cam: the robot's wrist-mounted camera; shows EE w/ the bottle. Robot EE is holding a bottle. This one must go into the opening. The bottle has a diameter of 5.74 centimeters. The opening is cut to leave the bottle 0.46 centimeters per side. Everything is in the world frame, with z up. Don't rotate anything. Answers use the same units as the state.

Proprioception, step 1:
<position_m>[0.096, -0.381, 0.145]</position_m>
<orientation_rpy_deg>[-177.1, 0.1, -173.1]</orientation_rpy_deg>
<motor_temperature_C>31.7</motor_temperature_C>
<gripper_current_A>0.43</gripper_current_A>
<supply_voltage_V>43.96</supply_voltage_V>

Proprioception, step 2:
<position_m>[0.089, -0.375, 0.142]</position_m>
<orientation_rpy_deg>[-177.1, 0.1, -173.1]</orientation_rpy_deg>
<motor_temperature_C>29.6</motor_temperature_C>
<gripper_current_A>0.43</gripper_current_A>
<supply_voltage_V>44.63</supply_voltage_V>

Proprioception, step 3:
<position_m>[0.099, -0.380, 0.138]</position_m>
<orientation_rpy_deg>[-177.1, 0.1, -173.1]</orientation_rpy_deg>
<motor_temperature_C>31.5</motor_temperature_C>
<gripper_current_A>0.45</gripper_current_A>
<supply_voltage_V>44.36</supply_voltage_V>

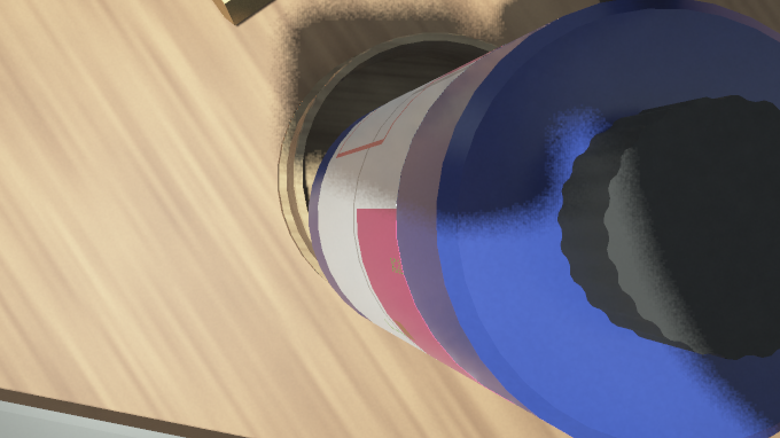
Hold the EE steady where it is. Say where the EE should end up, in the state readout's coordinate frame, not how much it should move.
[0.099, -0.380, 0.138]
